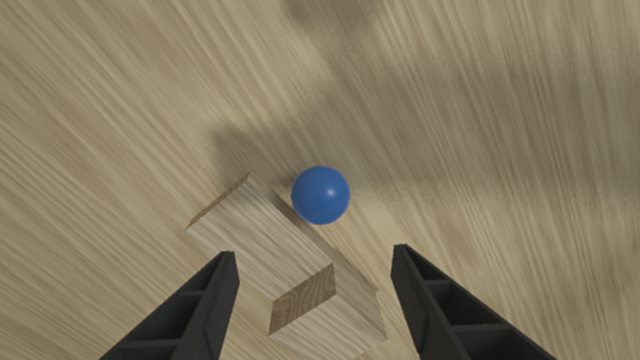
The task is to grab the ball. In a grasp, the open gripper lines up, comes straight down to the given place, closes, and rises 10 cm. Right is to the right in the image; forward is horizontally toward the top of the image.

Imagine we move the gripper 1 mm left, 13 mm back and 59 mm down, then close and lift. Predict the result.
It's held firmly, and lifts cleanly.

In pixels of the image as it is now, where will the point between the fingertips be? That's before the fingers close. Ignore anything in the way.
(310, 208)

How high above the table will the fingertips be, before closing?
19 mm

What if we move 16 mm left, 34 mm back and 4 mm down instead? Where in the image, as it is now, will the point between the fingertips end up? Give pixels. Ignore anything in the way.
(278, 319)

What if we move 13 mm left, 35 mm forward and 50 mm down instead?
(283, 134)
